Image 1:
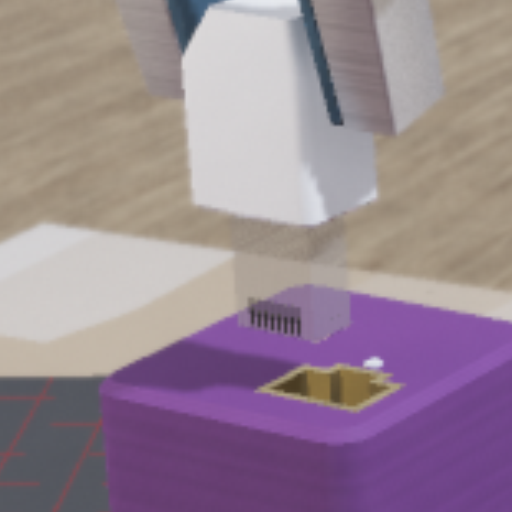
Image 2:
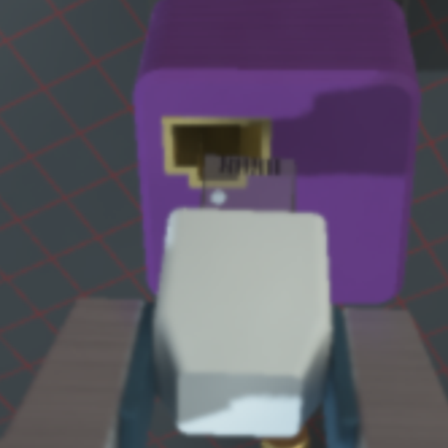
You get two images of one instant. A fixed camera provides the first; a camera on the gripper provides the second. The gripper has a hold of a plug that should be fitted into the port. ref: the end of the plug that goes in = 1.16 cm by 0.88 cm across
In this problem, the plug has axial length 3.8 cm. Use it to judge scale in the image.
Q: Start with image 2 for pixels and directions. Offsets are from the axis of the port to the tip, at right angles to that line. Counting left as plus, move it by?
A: 4.6 mm
